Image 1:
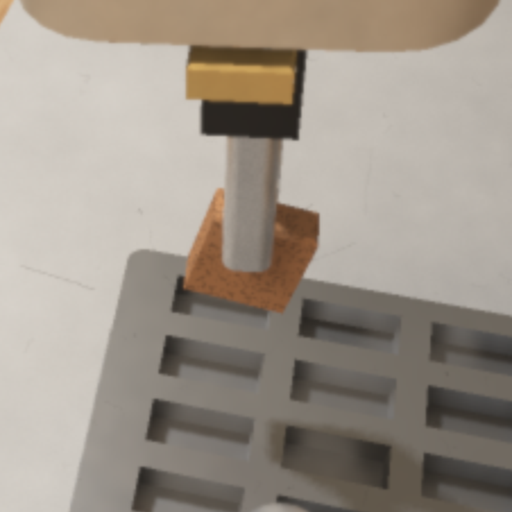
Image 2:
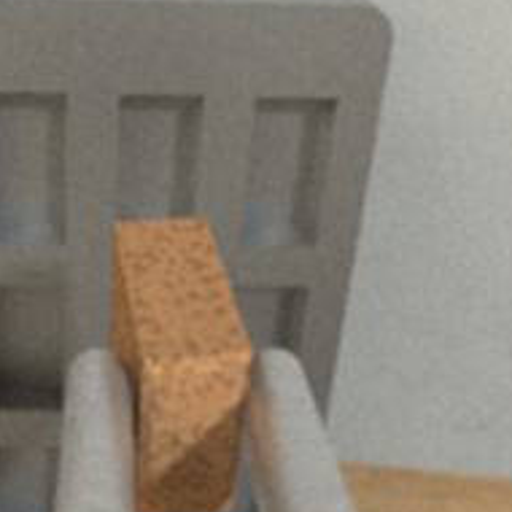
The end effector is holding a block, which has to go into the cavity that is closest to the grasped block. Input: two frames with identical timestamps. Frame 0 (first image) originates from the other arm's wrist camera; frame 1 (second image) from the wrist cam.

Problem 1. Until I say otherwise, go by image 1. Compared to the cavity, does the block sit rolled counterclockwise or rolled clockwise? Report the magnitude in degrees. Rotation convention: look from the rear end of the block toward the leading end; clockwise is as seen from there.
Counterclockwise, 2°
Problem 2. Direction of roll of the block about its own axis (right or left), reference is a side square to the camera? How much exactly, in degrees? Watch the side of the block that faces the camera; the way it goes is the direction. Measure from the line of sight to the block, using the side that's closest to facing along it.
Right, 14°
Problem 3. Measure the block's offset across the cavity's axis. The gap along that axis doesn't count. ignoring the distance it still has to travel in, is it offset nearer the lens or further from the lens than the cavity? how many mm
nearer the lens, 3.1 mm
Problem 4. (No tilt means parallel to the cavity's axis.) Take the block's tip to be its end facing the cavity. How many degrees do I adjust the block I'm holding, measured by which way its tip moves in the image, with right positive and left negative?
8°
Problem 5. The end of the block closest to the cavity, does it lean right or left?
It leans left.
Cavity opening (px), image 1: x=211, y=363
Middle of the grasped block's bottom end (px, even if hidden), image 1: x=233, y=287
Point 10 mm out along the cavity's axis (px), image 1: x=218, y=336
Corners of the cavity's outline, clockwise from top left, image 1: x=166, y=334, x=264, y=353, x=258, y=393, x=158, y=373
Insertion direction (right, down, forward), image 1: [0.02, 0.58, 0.82]
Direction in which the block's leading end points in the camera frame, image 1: [-0.13, 0.60, 0.79]
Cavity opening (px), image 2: x=157, y=173
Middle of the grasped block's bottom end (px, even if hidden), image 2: x=154, y=293
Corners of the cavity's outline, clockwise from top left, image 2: x=119, y=93, x=204, y=95, x=191, y=245, x=113, y=245
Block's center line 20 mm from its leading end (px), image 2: x=189, y=437
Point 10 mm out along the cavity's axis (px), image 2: x=164, y=205
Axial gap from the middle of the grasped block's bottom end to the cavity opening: 30.9 mm
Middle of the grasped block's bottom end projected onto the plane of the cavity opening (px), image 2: x=133, y=174
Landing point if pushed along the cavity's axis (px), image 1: x=210, y=375
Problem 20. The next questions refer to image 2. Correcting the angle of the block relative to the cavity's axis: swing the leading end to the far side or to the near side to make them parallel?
Far side
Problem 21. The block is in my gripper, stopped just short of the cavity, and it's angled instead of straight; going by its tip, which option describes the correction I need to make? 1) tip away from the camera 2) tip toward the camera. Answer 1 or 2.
1
